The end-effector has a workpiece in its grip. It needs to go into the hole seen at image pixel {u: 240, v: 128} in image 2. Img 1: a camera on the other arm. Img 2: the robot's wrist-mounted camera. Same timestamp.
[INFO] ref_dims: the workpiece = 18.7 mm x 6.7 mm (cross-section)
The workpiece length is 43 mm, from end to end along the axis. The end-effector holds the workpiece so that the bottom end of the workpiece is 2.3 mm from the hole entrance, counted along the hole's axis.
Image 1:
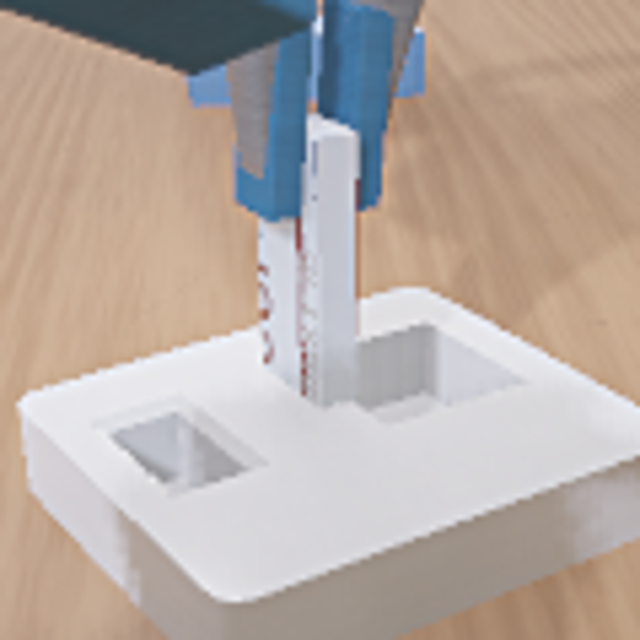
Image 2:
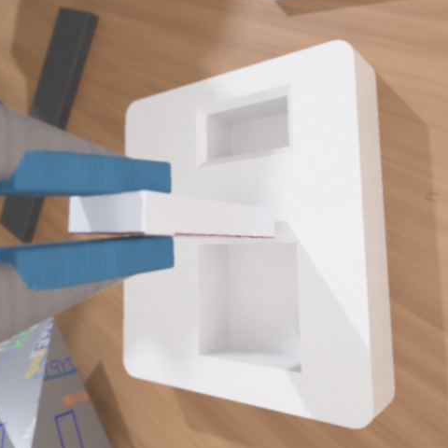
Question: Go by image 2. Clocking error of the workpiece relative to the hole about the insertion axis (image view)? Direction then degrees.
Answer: CW 2 deg

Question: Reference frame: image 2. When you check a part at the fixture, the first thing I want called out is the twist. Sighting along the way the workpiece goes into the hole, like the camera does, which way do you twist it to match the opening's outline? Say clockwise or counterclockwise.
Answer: counterclockwise

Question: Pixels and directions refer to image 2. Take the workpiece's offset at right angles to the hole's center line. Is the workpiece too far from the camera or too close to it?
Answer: Too close to the camera, by 8.2 mm.

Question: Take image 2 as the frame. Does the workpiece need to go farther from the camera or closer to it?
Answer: Farther from the camera, by 8.2 mm.

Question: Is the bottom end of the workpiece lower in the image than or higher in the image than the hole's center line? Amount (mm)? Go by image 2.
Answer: 23.4 mm lower

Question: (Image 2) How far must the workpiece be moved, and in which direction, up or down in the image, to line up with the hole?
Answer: 23.4 mm up
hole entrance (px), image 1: [176, 441]
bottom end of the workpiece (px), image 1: [309, 384]
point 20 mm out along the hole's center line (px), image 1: [168, 321]
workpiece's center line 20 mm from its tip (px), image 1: [306, 267]
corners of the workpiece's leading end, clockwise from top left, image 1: [263, 369], [298, 359], [358, 400], [322, 411]
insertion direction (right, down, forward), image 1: [-0.02, 0.81, 0.58]
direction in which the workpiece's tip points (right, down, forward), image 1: [-0.01, 0.82, 0.57]
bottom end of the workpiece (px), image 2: [240, 224]
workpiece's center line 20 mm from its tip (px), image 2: [189, 220]
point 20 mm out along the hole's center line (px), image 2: [191, 109]
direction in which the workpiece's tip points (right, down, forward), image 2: [0.61, 0.09, 0.79]
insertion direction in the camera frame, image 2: [0.62, 0.09, 0.78]
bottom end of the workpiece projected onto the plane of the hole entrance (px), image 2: [245, 224]
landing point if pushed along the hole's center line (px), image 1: [310, 397]

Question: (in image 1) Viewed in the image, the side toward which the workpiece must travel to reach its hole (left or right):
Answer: Left

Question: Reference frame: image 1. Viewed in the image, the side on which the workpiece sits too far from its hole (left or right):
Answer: Right
